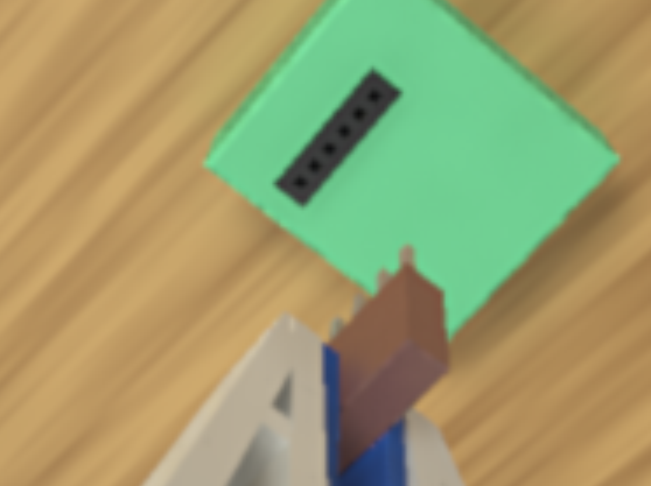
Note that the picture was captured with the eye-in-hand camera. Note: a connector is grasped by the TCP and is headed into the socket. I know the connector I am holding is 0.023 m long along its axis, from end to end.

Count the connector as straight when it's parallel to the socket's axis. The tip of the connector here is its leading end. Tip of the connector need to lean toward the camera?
No
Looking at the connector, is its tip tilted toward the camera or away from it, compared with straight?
toward
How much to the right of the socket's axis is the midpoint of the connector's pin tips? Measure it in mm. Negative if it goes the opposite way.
+2
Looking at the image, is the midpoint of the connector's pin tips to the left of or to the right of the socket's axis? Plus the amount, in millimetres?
2 mm right
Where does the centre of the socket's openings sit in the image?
(336, 140)
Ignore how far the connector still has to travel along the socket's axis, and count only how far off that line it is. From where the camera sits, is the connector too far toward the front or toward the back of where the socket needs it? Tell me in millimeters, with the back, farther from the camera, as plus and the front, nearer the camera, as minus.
-3 mm
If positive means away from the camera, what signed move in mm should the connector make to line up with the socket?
+3 mm
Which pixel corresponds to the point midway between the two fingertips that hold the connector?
(331, 402)
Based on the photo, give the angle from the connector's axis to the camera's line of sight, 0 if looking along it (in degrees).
28.1
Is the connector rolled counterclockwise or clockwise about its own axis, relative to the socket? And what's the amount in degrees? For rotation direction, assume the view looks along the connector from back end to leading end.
0.0°
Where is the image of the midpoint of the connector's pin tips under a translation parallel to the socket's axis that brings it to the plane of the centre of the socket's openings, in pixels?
(350, 123)
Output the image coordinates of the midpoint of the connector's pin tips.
(349, 310)
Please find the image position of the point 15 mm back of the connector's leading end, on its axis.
(344, 389)
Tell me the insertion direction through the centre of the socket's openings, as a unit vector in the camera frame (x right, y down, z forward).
[0.04, -0.38, 0.92]
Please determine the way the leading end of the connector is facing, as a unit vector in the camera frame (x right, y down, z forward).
[0.07, -0.45, 0.89]
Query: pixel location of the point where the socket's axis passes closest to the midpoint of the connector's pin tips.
(329, 334)
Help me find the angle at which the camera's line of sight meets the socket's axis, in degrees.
15.9
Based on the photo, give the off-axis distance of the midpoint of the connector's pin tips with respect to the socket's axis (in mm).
3
